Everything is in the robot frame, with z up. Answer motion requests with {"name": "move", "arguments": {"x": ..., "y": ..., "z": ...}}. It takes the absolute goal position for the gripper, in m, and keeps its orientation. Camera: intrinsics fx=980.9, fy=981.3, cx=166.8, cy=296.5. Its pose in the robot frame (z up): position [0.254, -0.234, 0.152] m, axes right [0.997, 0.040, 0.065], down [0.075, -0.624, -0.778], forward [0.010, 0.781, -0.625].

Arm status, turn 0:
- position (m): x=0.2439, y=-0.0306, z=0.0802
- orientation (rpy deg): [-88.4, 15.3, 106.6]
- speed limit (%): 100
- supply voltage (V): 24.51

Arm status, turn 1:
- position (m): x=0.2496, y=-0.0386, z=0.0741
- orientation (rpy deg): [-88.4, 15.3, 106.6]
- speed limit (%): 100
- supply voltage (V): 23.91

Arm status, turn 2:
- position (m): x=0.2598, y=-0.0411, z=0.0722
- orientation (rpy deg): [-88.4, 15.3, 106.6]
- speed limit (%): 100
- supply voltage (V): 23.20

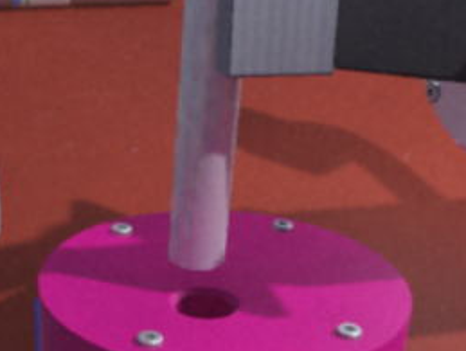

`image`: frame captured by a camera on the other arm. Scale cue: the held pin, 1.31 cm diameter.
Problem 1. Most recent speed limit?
100%

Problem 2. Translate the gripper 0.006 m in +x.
{"name": "move", "arguments": {"x": 0.2658, "y": -0.0411, "z": 0.0722}}

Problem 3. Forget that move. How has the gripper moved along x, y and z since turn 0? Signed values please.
x=0.0159, y=-0.0105, z=-0.0080
